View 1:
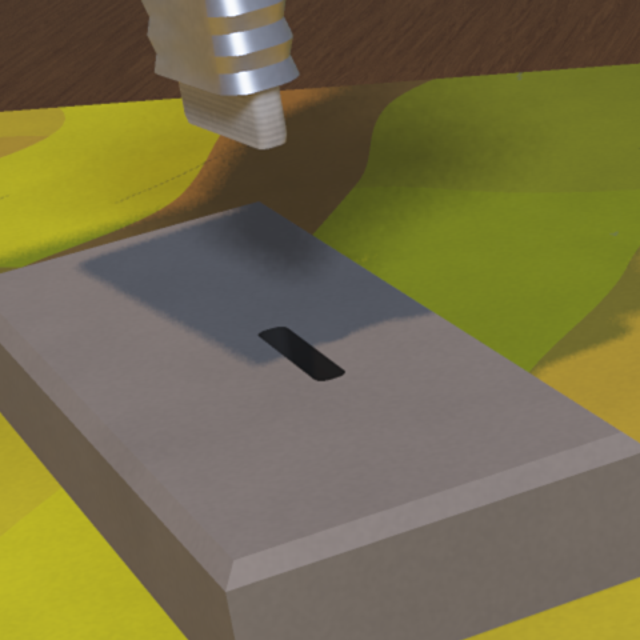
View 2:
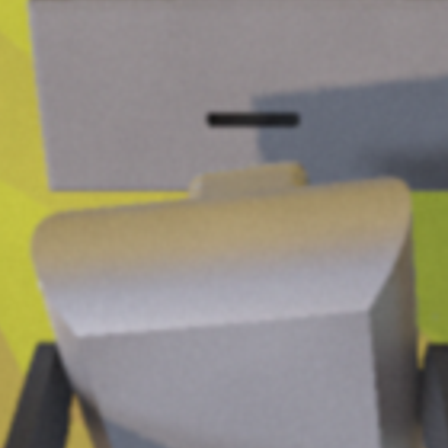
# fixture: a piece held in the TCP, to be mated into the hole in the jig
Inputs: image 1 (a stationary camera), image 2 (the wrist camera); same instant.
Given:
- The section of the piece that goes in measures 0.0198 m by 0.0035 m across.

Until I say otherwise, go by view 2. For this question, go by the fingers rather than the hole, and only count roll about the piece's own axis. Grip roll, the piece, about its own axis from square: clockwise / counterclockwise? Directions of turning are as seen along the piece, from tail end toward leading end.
Counterclockwise
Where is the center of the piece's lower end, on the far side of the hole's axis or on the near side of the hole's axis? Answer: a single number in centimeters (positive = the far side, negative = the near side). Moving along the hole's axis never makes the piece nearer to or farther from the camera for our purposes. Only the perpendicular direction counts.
-0.28
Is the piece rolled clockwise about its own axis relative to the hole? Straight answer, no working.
No
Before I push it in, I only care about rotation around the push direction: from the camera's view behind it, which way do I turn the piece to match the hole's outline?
Clockwise
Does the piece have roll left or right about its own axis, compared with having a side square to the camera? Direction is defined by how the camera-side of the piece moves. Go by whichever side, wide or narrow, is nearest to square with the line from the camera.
Left
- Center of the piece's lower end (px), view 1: (235, 131)
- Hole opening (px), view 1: (300, 352)
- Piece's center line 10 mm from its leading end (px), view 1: (219, 42)
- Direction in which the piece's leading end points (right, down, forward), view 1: [0.16, 0.91, 0.38]
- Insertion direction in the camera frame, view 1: [0.16, 0.91, 0.38]
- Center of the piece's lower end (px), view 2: (250, 173)
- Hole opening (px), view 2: (253, 119)
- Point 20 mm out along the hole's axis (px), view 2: (251, 167)
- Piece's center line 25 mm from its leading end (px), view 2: (247, 250)
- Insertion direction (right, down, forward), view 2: [0.00, -0.47, 0.88]
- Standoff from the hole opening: 2.72 cm
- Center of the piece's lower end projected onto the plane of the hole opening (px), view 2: (253, 107)
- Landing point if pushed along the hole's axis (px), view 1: (277, 359)
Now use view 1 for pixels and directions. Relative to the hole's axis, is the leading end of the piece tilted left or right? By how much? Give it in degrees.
0.0°
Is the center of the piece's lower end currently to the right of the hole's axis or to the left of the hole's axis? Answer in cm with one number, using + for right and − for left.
-0.27
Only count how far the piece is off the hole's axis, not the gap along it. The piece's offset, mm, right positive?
-2.7 mm
